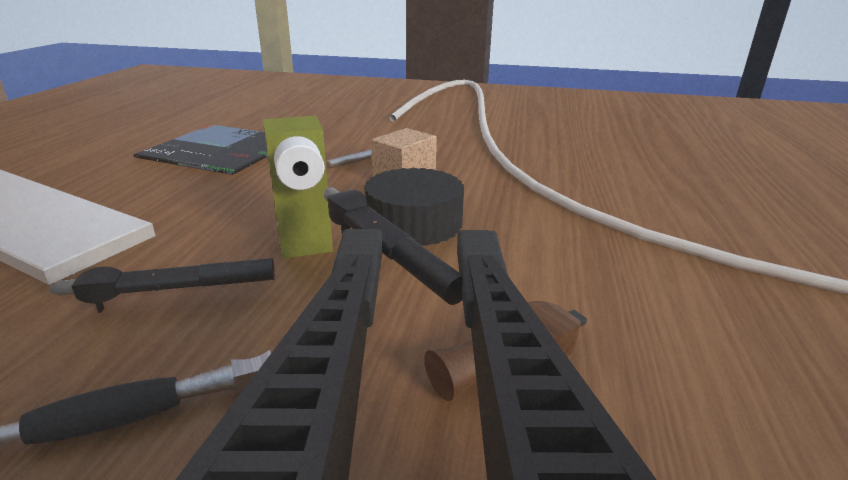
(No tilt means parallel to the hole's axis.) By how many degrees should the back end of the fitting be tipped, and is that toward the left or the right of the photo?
17°, toward the left.
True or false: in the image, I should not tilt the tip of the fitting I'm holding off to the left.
True
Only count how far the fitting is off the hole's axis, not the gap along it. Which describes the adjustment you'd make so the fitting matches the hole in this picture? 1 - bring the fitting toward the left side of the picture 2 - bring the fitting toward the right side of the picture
1
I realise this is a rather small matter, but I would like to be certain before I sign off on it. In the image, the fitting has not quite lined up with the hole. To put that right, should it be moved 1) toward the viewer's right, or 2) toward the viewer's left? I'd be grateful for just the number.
2
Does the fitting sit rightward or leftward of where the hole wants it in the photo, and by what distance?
Rightward, 5.5 mm
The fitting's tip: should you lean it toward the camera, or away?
away
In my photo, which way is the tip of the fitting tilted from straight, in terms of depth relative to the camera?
Toward the camera
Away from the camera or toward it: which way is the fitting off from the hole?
away
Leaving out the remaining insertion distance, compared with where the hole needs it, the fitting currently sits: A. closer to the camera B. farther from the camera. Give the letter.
B
